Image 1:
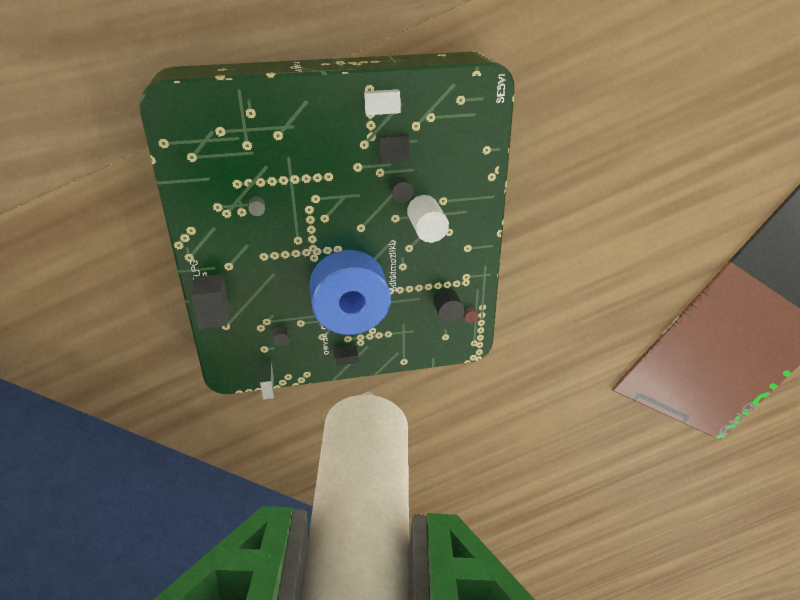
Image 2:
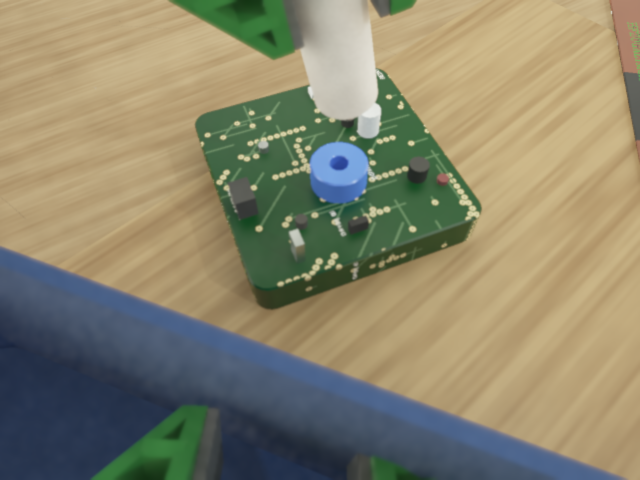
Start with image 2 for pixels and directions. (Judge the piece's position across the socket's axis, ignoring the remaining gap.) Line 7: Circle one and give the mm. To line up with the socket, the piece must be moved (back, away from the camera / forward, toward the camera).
Back, away from the camera, 6 mm
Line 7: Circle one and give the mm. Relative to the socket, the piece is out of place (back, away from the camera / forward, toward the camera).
Forward, toward the camera, 6 mm
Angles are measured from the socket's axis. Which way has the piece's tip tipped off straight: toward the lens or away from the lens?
Away from the lens, by 6.5°.
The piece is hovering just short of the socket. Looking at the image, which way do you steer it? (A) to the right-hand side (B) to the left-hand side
B
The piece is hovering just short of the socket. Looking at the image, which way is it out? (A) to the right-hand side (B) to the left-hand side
A
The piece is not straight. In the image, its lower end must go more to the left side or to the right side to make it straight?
left
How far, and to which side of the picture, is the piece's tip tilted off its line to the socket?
9.3° to the right
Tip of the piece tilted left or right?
Right
